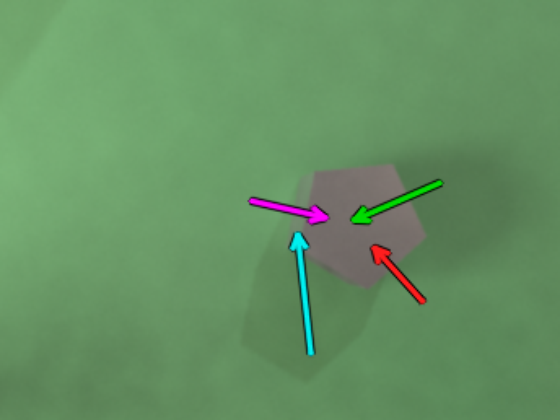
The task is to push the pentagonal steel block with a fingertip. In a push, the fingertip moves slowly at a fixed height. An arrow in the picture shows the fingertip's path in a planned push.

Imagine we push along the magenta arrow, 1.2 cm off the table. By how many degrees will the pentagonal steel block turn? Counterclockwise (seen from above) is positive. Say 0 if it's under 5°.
0

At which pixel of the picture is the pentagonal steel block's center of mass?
(350, 222)

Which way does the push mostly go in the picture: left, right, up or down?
right
